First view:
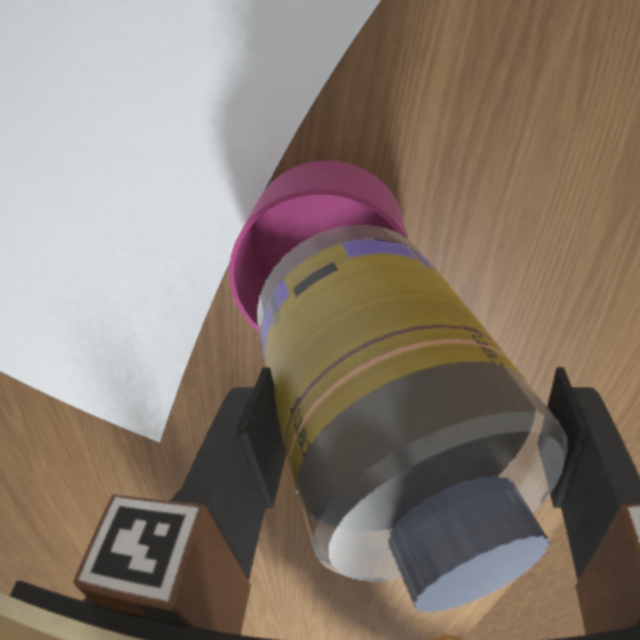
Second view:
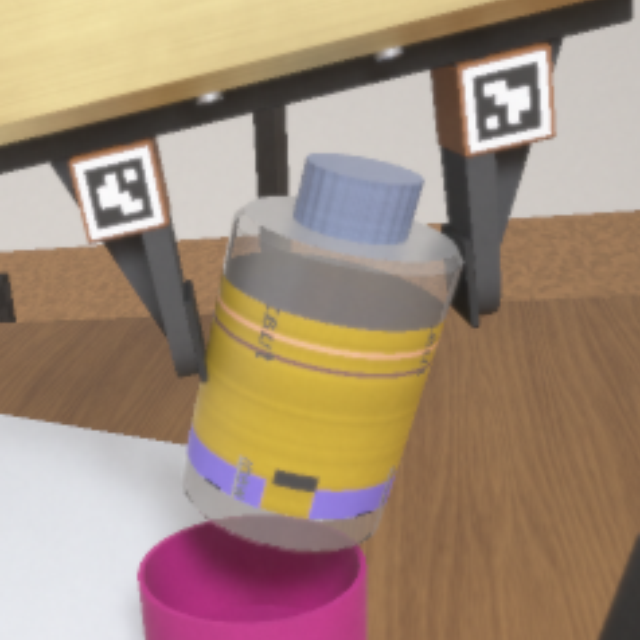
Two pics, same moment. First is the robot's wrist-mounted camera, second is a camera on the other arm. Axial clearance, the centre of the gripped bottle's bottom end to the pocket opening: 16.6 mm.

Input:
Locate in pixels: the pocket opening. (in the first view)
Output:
x=321, y=280

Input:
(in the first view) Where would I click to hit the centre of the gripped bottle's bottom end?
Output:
x=346, y=305

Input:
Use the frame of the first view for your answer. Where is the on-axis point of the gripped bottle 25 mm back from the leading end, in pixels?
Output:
x=375, y=364

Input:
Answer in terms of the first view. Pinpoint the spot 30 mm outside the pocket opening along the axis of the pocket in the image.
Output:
x=315, y=337

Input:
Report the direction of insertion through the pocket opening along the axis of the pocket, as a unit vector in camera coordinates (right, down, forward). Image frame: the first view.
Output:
[-0.11, -0.62, 0.78]

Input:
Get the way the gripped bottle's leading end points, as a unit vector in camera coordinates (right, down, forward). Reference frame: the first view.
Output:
[-0.37, -0.63, 0.68]

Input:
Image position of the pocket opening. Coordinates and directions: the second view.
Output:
x=250, y=565

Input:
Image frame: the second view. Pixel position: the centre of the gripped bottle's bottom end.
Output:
x=278, y=502

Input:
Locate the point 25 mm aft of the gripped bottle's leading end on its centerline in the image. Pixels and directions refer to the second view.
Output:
x=302, y=409

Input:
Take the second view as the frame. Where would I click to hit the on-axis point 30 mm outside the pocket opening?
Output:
x=242, y=454

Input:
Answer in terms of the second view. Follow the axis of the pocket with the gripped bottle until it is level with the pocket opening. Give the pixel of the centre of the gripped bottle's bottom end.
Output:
x=281, y=561

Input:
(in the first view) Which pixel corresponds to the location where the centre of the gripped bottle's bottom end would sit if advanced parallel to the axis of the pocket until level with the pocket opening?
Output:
x=347, y=276

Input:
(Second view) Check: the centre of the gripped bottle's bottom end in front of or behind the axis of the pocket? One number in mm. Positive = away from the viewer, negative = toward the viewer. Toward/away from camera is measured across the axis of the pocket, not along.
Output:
0.8

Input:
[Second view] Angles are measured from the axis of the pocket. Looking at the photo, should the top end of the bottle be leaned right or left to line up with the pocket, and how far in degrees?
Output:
Left, 15°

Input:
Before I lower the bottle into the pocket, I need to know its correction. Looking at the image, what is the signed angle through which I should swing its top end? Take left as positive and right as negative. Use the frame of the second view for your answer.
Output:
15°

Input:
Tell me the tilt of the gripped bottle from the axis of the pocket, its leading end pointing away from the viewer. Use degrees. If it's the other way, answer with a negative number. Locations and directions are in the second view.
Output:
4

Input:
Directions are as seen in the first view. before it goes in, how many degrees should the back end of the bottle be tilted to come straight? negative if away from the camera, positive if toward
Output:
+2°
